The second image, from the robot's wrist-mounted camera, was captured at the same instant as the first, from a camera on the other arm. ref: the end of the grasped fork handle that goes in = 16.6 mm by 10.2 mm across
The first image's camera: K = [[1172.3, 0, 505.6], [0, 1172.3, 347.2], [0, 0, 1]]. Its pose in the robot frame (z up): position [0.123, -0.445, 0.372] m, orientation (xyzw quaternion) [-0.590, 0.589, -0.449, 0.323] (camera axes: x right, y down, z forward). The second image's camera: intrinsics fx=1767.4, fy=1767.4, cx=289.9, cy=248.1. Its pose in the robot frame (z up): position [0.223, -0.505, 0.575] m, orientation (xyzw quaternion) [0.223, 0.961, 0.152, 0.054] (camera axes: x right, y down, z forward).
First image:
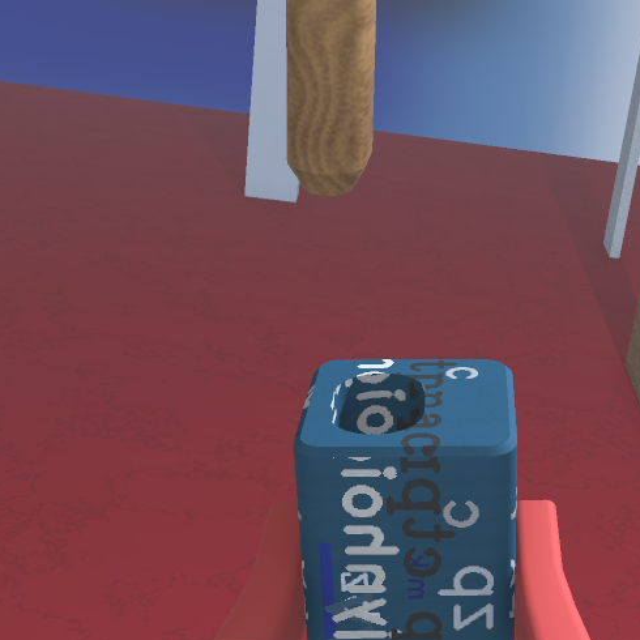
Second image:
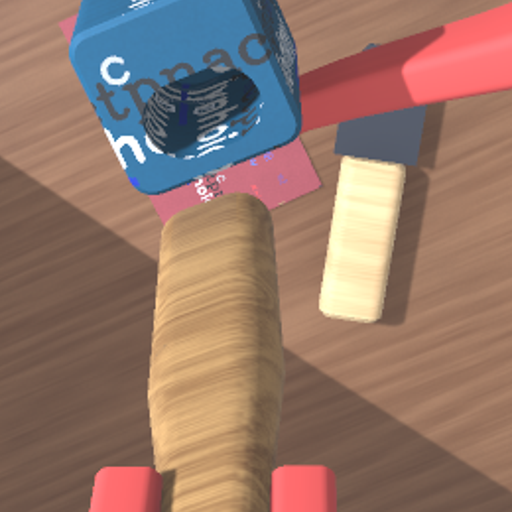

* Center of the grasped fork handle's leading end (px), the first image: [330, 183]
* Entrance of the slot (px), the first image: [378, 402]
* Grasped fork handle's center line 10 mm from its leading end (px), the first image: [331, 109]
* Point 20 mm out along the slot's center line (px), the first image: [373, 272]
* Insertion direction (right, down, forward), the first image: [-0.01, 0.92, 0.40]
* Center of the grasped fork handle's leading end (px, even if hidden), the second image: [216, 223]
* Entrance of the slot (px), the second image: [202, 112]
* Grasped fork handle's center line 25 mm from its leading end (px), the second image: [216, 289]
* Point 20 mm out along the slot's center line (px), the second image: [199, 160]
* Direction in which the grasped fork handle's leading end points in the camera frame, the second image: [-0.04, -0.36, 0.93]
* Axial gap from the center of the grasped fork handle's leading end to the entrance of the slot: 32.9 mm
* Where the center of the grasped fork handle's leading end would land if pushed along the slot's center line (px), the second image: [219, 138]
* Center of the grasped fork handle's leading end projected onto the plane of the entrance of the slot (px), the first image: [341, 404]

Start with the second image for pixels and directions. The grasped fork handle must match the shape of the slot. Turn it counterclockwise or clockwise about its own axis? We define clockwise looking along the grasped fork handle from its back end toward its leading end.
Counterclockwise

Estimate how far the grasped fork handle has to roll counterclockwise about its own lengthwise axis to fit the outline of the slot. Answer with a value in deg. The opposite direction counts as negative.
2

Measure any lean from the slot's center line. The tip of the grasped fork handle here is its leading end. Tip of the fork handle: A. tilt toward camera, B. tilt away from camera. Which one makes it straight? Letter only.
A

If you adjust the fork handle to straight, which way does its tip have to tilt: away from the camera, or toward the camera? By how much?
Toward the camera, 4 degrees

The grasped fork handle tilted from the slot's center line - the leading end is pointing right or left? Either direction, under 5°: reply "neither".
neither

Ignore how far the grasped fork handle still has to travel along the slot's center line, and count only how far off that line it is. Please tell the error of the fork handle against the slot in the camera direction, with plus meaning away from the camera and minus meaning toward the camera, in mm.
+4.4 mm

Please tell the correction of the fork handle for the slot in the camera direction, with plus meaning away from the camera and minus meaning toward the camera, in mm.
-4.4 mm

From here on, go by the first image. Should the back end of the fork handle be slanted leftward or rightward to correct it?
It should be slanted leftward.

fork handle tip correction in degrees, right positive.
3

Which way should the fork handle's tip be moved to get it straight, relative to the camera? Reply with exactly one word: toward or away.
toward

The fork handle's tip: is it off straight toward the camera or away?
Away, by 3°.
